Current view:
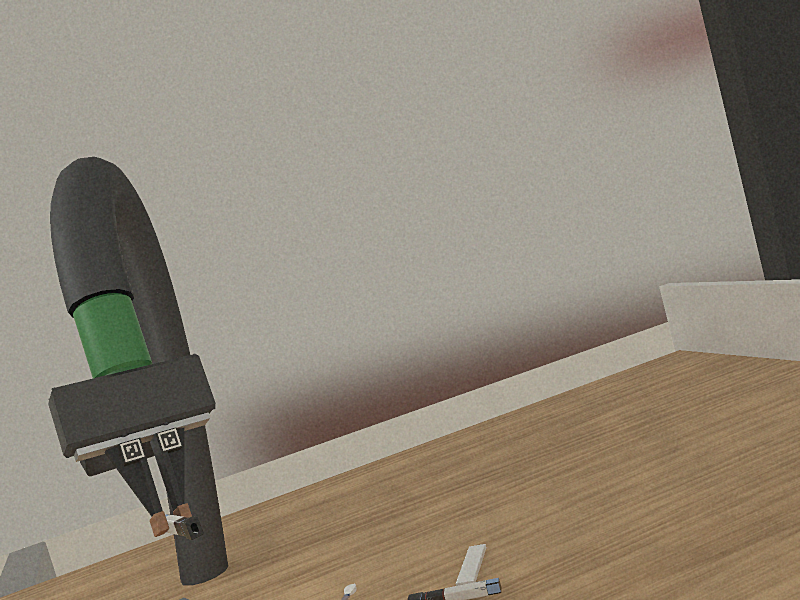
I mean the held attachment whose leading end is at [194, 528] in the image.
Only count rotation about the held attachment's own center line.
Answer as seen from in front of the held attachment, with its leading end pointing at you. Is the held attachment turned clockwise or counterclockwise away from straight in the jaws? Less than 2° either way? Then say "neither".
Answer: Counterclockwise

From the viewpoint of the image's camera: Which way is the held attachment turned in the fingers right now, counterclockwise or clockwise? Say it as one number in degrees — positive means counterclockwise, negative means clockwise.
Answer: 7

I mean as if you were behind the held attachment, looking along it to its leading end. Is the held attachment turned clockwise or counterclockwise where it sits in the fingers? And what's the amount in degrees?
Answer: 7° clockwise

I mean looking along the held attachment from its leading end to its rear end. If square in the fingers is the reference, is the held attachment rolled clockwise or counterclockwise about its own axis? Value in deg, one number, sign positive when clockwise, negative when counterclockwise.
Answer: -7
